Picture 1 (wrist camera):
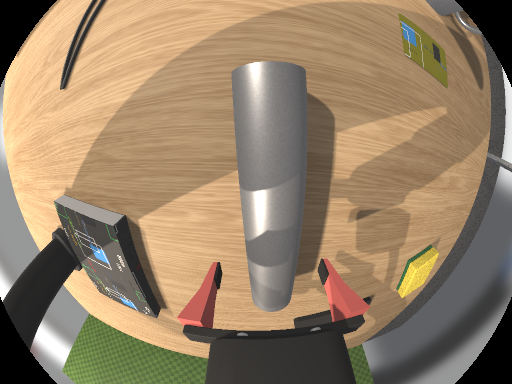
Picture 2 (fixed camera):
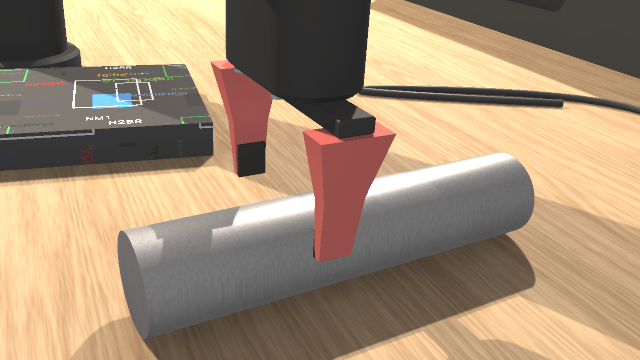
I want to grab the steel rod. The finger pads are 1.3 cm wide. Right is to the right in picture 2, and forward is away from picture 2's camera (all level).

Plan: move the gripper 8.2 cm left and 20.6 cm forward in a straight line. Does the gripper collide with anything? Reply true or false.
true
